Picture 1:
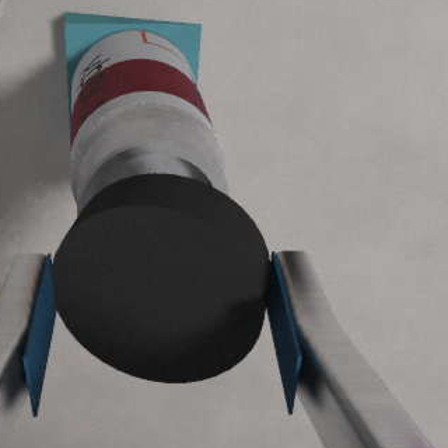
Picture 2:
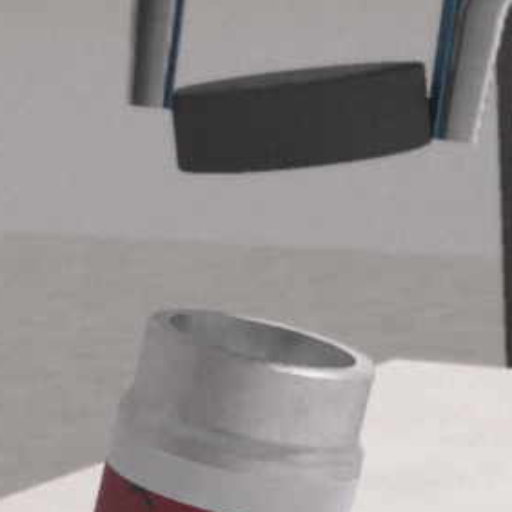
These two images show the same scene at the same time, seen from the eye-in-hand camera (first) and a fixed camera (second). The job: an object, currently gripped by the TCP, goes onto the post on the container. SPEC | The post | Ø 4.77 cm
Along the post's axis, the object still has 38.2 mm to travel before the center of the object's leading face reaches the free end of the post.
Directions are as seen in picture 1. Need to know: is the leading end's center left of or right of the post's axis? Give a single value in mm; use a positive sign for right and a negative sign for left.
1.3

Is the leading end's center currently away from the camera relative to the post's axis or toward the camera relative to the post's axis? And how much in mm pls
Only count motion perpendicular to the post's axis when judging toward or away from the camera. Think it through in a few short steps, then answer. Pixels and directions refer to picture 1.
Picture 1: leading end at [168, 264], post at [154, 211]
Picture 2: leading end at [303, 155], post at [262, 340]
Let g be the gap along the axis, d the offset away from picture 1's camera, and s the offset to the right in picture 1
s ≈ 1.3 mm
In picture 1 it looks 14.0 mm out along the axis: 0.54 g + 0.84 d = 14.0
In picture 2 it looks 39.0 mm out along the axis: 0.98 g - 0.18 d + 0.04 s = 39.0
Solving: g = 38.3 mm, d = -7.9 mm
Answer: Toward, 7.9 mm

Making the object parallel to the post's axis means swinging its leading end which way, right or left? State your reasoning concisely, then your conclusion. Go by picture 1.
Leading end at [168, 264]
10 mm back along its center line: [160, 287]
If it were straight, that would be at [173, 289]
The difference has a component of 12.7 px left
At about 4.1 px/mm, that's 12.7 / 4.1 = 3.1 mm
Its rear end leans asin(3.1 / 10) = 18° that way, so its leading end points right
Answer: Left

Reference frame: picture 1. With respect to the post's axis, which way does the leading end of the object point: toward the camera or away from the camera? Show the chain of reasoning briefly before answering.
Leading end at [168, 264]
10 mm back along its center line: [160, 287]
If it were straight, that would be at [173, 289]
The difference has a component of 2.8 px toward the camera
At about 3.18 px/mm, that's 2.8 / 3.18 = 0.9 mm
Its rear end leans asin(0.9 / 10) = 5° that way, so its leading end points away from the camera
Answer: Away

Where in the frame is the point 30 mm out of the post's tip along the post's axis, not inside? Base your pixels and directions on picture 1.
[164, 270]

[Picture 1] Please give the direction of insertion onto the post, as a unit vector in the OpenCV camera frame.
[-0.10, -0.60, 0.80]

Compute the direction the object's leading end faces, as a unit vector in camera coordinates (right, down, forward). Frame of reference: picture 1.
[0.22, -0.55, 0.80]

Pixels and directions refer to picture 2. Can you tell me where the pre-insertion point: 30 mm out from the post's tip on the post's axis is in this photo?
[296, 199]

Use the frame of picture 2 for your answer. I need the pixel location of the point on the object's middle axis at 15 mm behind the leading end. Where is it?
[296, 82]

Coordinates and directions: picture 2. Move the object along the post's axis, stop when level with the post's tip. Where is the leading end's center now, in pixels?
[261, 332]

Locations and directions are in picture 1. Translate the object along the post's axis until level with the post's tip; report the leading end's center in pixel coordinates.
[154, 188]
